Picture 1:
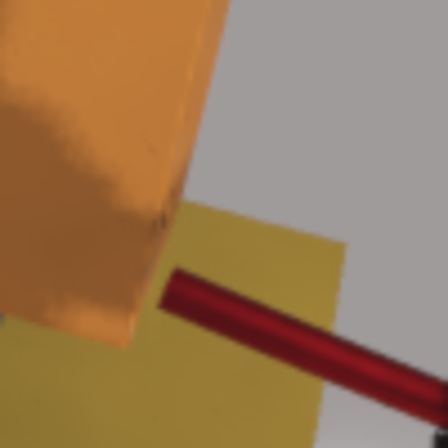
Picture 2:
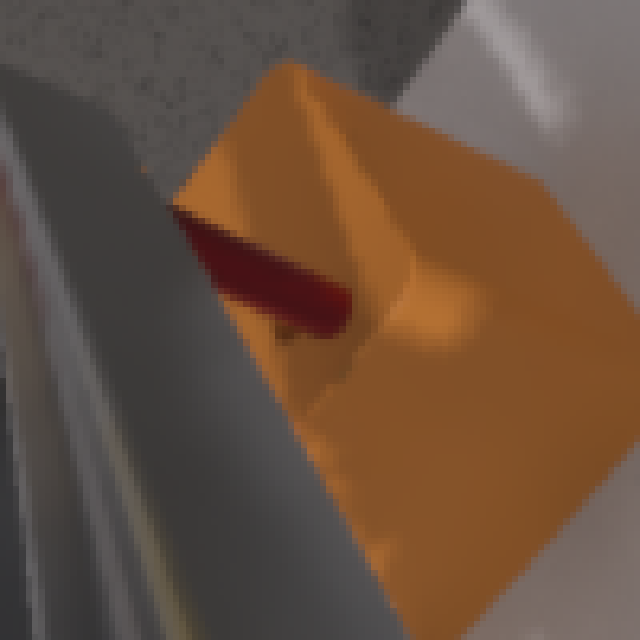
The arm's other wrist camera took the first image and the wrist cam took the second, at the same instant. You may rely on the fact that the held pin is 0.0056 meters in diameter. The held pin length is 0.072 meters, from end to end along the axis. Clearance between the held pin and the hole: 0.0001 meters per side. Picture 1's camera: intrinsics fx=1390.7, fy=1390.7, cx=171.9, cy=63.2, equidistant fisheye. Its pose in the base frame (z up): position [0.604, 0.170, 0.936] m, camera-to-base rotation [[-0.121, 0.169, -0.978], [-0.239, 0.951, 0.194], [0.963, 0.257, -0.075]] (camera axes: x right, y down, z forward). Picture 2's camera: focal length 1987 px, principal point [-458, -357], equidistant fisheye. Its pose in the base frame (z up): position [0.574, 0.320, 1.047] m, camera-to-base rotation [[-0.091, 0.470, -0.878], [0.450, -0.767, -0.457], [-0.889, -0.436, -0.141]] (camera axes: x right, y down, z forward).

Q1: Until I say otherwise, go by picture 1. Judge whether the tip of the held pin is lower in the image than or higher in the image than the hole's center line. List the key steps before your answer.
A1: Tip at [167, 287], hole at [165, 212]
Gap along the axis ≈ 2.7 mm
Pushed straight in, it lands at [145, 281]
Its miss has a component of 71.5 px down in the image
Scale that way ≈ 8.24 px/mm
Offset = 71.5 / 8.24 = 8.7 mm
=> Lower
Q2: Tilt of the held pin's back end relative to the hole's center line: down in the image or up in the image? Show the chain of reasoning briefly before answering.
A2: Tip at [167, 287]
30 mm back along its center line: [398, 386]
If it were straight, that would be at [409, 351]
The difference has a component of 35.5 px down in the image
At about 8.37 px/mm, that's 35.5 / 8.37 = 4.2 mm
Its back end leans asin(4.2 / 30) = 8° that way, so its tip points up in the image
=> Down
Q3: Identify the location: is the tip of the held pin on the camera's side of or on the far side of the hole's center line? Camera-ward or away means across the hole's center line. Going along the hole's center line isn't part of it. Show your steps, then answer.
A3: Picture 1: tip at [167, 287], hole at [165, 212]
Picture 2: tip at [330, 312], hole at [292, 314]
Let g be the gap along the axis, d the offset away from picture 1's camera, and s the offset downward in picture 1
s ≈ 8.7 mm
In picture 1 it looks 2.5 mm out along the axis: 1.0 g + 0.05 d = 2.5
In picture 2 it looks -1.5 mm across the axis (down is positive): -0.82 d - 0.57 s = -1.5
Solving: g = 2.7 mm, d = -4.2 mm
=> Camera's side
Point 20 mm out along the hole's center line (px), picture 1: [323, 255]
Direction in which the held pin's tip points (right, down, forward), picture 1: [-0.91, -0.38, 0.15]
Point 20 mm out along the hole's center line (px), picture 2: [137, 251]
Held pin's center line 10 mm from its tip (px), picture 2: [263, 281]
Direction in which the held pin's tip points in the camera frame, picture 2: [0.84, 0.47, 0.28]
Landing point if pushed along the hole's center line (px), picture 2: [350, 320]
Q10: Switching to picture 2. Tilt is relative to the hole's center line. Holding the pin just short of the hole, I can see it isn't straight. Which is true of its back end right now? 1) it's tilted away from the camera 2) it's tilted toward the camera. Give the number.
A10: 2
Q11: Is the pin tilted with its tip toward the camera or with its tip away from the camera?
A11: It's tilted 9° with its tip away from the camera.
